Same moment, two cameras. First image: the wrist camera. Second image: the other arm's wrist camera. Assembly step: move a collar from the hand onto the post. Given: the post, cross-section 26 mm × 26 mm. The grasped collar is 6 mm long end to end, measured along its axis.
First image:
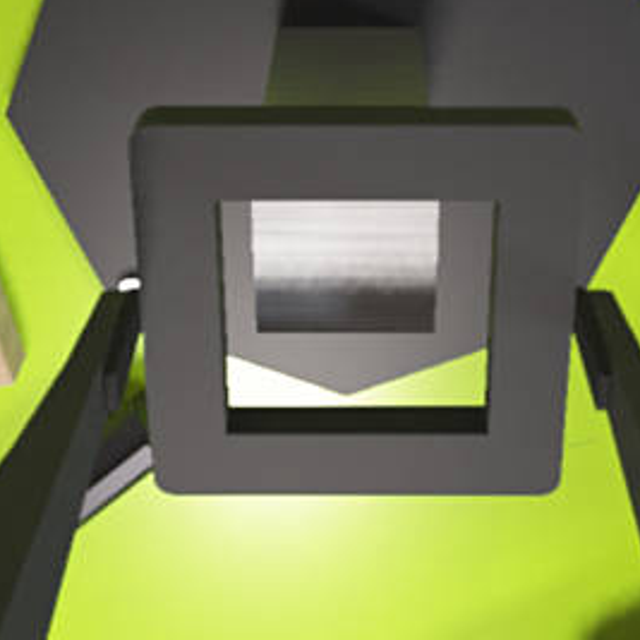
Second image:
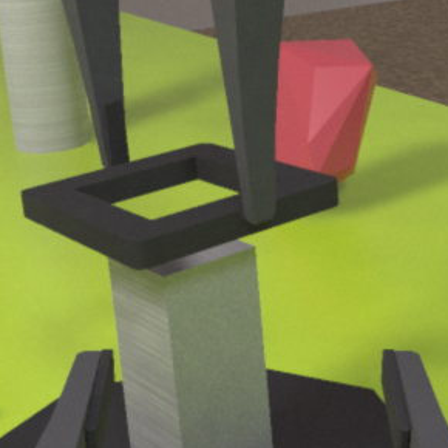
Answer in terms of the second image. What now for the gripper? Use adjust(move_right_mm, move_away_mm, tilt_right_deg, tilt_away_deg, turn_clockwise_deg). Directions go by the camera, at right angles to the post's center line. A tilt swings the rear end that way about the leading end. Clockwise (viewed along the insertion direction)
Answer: adjust(-0.5, 1.7, 0, 0, 0)
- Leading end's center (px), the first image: [357, 296]
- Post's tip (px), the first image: [345, 254]
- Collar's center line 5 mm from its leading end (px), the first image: [357, 317]
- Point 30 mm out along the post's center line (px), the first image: [343, 383]
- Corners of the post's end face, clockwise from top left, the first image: [250, 172], [439, 172], [434, 332], [256, 332]
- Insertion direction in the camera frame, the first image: [0.00, -0.36, 0.93]
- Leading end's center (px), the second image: [178, 210]
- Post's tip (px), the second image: [180, 248]
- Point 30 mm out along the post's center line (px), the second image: [167, 127]
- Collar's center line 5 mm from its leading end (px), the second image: [176, 190]
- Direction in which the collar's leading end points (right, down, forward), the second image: [0.08, 0.96, 0.25]
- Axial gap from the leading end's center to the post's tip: 10.1 mm
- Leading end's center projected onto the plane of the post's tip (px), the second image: [182, 250]
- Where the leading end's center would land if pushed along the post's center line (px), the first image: [357, 257]
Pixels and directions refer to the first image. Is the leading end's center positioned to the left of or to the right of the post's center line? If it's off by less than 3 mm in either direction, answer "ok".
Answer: ok
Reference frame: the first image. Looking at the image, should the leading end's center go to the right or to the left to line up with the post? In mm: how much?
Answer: Left, 1.7 mm
